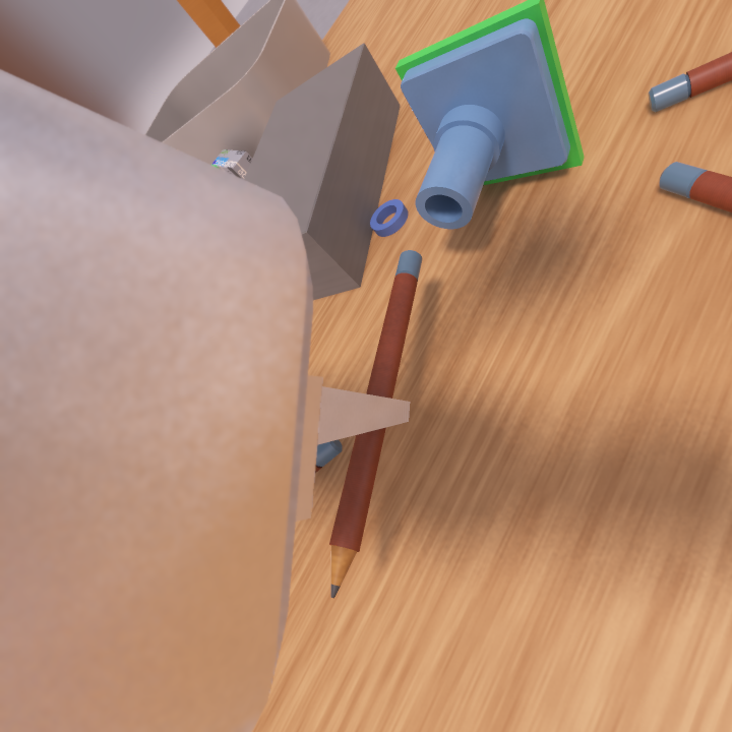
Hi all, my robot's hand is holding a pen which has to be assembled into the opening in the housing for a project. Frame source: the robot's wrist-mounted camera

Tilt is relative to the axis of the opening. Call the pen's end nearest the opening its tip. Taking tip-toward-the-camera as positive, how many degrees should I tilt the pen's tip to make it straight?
8 degrees
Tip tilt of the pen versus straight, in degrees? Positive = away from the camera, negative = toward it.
+8°
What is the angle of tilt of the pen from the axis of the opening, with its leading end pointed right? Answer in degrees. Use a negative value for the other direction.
-7
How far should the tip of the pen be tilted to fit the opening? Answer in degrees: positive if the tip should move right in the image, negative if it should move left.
+7°
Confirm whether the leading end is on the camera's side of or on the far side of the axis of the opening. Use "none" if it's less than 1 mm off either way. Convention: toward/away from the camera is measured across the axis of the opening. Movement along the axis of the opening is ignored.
Far side
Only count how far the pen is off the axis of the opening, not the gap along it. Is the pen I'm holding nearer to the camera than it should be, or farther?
It's farther than it should be.
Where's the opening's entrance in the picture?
(443, 209)
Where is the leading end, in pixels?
(411, 256)
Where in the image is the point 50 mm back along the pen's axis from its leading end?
(383, 379)
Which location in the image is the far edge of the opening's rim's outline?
(438, 220)
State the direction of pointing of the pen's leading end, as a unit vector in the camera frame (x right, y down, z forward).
[0.22, -0.88, 0.43]
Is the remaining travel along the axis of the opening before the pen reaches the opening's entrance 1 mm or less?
No
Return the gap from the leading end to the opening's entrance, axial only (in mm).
15 mm
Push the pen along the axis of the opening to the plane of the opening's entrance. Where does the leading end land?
(424, 223)
